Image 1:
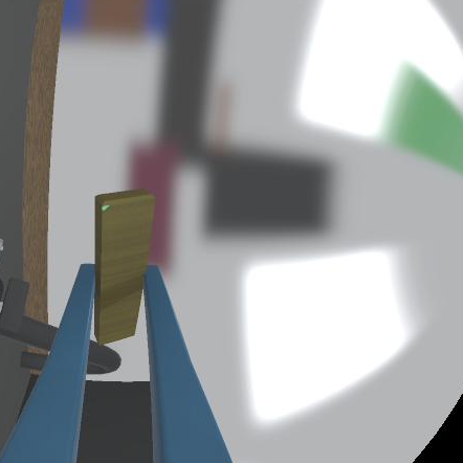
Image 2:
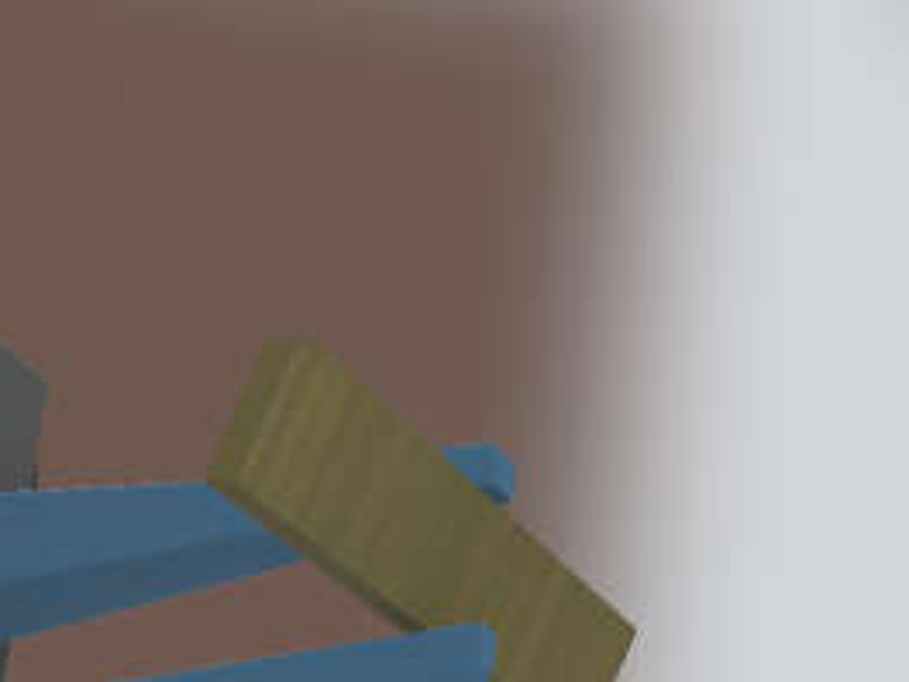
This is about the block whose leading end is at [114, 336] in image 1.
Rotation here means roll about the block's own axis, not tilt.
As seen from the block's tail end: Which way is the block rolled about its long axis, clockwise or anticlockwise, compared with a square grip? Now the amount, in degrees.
22.2° anticlockwise
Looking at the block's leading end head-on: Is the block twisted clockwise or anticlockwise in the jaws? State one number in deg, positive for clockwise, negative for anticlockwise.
22.2
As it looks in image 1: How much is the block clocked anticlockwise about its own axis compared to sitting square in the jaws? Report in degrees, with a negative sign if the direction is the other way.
22.2
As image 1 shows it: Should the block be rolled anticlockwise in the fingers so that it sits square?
No
